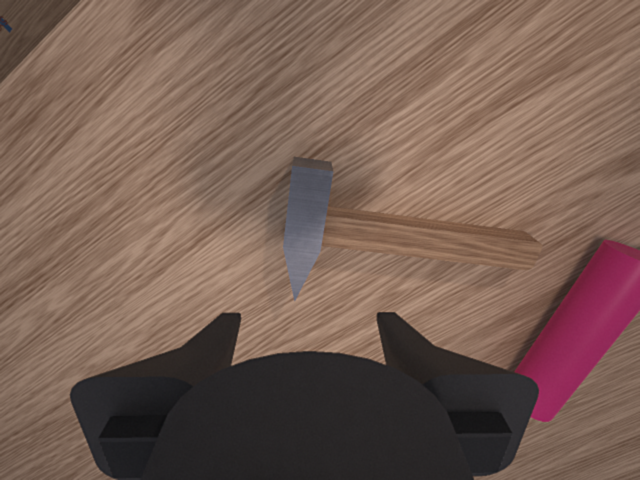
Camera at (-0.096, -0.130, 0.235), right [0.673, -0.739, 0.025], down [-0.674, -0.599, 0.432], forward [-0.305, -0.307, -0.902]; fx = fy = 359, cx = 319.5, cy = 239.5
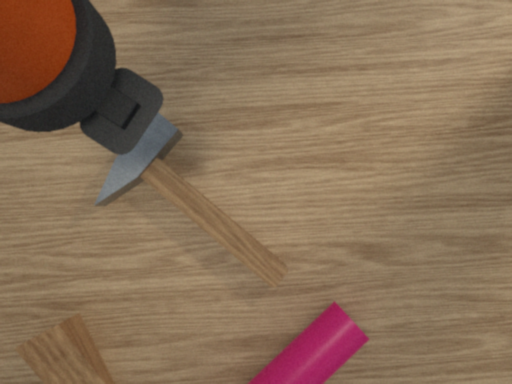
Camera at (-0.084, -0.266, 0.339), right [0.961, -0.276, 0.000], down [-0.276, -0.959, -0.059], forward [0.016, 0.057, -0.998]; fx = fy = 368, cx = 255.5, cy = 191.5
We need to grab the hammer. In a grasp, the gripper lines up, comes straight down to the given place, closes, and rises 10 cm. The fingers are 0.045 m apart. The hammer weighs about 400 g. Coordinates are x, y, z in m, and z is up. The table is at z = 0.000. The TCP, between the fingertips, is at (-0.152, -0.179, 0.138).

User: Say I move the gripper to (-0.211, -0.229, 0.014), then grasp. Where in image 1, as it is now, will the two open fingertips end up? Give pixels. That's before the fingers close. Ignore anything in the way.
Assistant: (276, 296) and (337, 296)

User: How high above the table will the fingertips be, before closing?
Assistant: 0.014 m

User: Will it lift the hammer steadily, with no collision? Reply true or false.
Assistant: false

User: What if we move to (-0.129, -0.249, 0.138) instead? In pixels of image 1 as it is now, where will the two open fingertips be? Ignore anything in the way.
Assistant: (431, 378) and (550, 377)

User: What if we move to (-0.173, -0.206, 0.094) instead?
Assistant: (276, 315) and (369, 315)
